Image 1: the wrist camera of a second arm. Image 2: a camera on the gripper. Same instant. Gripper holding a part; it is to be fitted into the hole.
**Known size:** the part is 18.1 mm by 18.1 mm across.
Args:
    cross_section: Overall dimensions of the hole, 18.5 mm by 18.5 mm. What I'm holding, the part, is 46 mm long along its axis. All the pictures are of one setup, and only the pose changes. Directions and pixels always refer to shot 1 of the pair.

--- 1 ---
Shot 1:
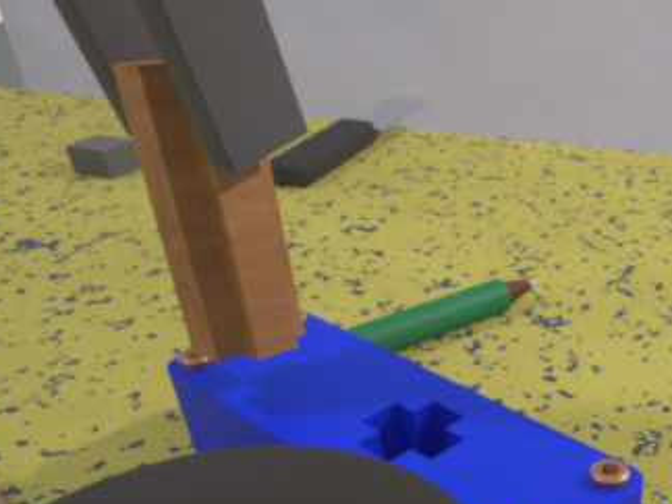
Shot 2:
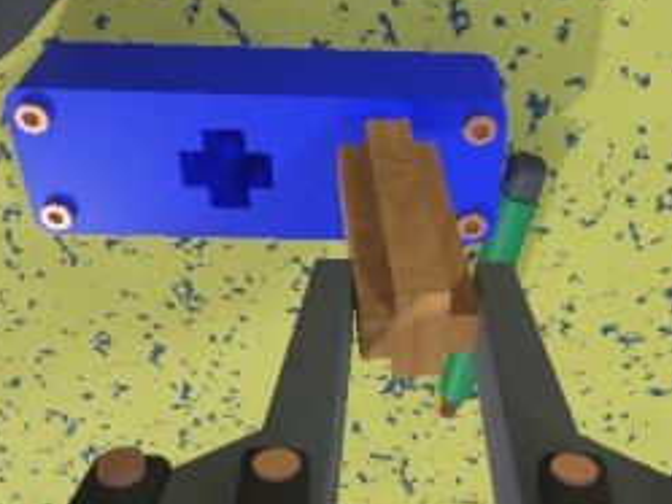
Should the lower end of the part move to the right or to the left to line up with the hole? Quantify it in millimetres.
right, 25 mm
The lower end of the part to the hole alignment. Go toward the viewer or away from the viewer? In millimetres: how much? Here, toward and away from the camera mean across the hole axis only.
toward, 22 mm
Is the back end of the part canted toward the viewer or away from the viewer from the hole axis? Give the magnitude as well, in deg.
away, 9.1°
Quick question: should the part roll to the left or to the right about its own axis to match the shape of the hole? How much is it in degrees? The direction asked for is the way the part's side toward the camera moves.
0.0°
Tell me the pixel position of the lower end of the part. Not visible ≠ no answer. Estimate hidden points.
(250, 343)

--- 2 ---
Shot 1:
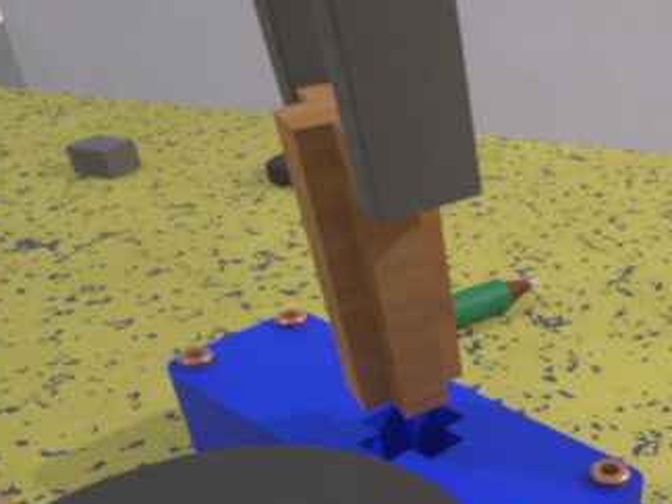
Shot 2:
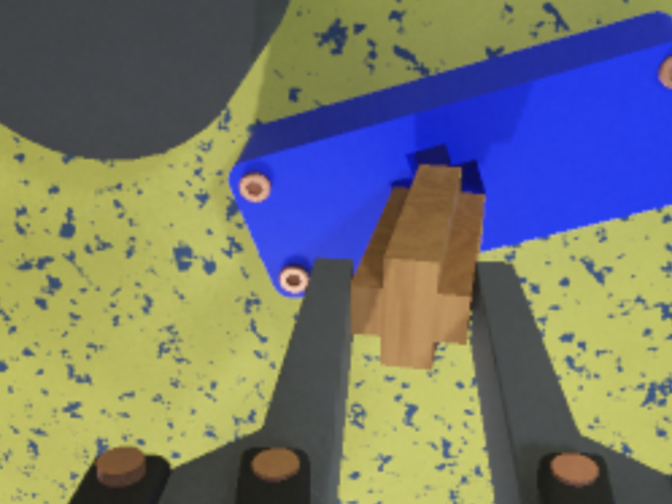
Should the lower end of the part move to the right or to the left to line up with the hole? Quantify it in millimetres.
0 mm
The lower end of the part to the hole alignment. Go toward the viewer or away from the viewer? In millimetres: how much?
0 mm
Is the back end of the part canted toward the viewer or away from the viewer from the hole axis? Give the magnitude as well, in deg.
toward, 6.8°
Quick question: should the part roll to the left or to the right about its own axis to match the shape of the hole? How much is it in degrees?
right, 19.1°
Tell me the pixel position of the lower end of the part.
(405, 381)
